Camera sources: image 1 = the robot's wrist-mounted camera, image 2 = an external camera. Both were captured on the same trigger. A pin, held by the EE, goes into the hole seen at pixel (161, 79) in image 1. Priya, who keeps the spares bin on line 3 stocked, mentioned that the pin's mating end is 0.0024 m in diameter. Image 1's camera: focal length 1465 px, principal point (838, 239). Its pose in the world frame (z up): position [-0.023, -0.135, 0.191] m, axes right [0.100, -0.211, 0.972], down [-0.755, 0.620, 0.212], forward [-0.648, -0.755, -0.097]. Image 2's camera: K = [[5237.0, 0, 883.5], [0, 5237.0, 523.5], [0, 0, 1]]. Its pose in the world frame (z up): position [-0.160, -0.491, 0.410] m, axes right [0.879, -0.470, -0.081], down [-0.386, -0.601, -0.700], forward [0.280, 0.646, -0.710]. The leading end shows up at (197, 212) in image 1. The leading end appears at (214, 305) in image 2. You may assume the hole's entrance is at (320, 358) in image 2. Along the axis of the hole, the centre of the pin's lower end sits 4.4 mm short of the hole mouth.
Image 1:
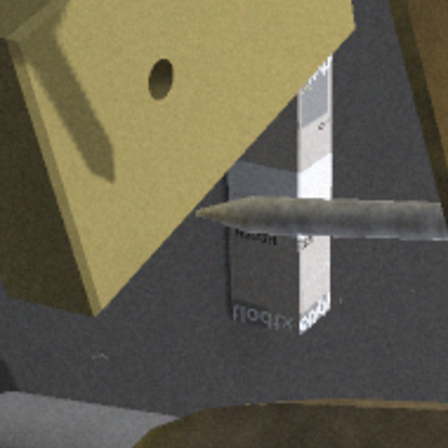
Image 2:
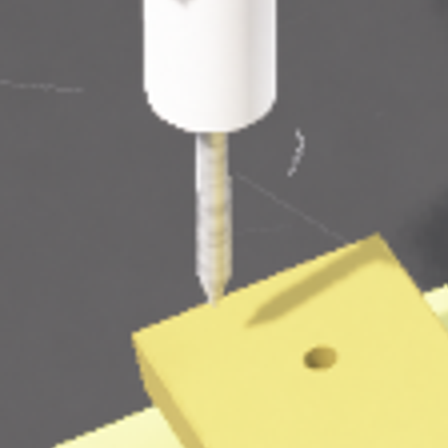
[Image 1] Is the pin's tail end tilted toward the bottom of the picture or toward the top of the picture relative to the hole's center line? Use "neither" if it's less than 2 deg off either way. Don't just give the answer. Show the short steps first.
Leading end at (197, 212)
10 mm back along its center line: (349, 218)
If it were straight, that would be at (343, 246)
The difference has a component of 28.3 px toward the top of the picture
At about 15.79 px/mm, that's 28.3 / 15.79 = 1.8 mm
Its tail end leans asin(1.8 / 10) = 10° that way, so its leading end points toward the bottom of the picture
Answer: up
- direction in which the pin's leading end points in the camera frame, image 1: [-1.00, -0.04, 0.07]
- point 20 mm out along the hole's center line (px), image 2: (278, 163)
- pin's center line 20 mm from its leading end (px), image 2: (212, 119)
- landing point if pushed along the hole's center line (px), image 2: (224, 347)
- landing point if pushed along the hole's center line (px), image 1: (133, 198)
